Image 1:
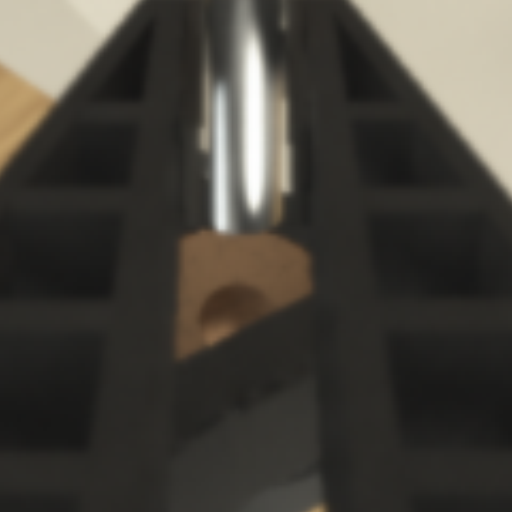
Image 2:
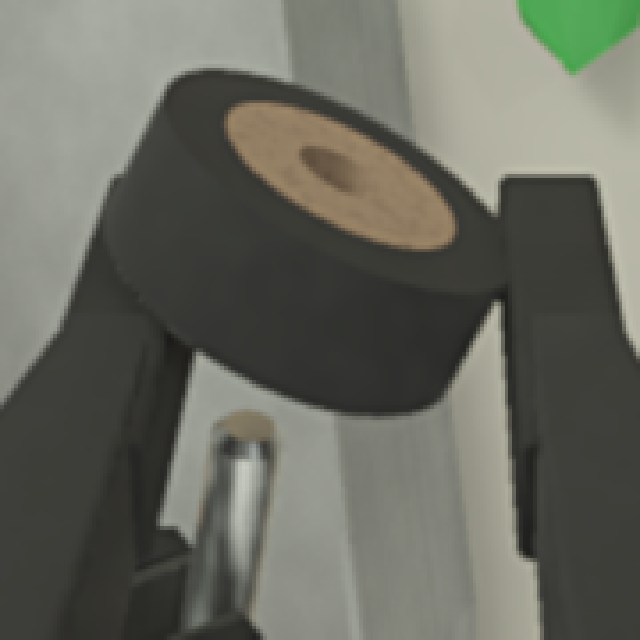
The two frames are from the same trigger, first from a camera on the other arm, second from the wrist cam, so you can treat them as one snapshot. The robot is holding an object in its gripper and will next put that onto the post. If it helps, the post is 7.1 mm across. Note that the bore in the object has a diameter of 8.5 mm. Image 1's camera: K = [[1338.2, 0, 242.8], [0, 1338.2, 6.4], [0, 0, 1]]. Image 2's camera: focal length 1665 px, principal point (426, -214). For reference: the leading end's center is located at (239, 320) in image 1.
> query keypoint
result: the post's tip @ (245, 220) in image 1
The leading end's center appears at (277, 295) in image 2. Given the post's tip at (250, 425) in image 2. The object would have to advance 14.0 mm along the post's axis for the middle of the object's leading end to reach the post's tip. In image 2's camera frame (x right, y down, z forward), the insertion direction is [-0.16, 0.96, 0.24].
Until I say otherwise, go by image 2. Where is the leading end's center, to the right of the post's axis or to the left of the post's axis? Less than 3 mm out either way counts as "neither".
neither
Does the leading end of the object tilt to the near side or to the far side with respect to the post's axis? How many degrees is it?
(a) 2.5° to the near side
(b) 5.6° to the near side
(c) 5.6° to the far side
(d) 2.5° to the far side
b
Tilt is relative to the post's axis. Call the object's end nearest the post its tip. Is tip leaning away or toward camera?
toward
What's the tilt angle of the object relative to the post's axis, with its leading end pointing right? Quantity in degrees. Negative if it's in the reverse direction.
-17.4
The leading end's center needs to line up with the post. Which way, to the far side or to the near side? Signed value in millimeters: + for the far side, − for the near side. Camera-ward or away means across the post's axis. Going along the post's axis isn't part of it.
0.3
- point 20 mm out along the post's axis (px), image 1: (245, 362)
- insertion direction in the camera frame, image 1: [0.00, -0.84, -0.54]
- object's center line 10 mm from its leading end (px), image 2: (326, 201)
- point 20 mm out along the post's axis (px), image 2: (281, 233)
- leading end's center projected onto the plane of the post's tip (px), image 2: (255, 428)
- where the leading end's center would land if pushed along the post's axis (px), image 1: (239, 218)
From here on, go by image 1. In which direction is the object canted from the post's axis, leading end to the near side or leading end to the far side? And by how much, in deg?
near side, 17.2°
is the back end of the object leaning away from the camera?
yes
